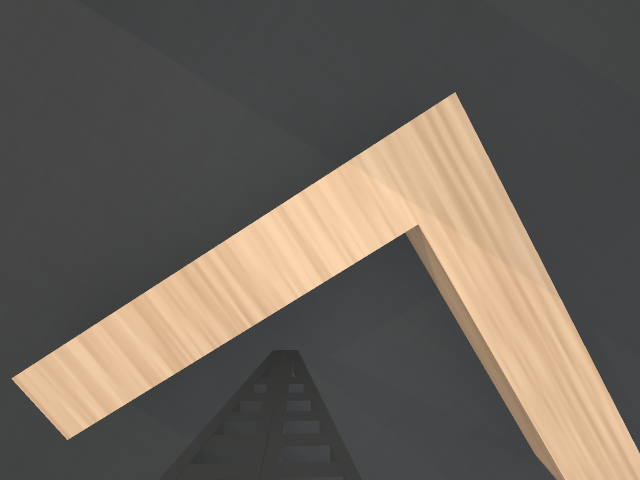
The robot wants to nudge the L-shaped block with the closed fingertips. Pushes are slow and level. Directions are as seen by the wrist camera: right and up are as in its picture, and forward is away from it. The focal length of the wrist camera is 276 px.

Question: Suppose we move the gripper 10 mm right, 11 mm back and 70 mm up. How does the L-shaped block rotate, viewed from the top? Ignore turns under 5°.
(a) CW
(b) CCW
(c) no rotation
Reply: a

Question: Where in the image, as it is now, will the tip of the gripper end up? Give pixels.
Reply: (313, 139)

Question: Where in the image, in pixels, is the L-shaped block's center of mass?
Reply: (372, 303)

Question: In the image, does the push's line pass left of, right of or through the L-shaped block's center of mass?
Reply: Left of it
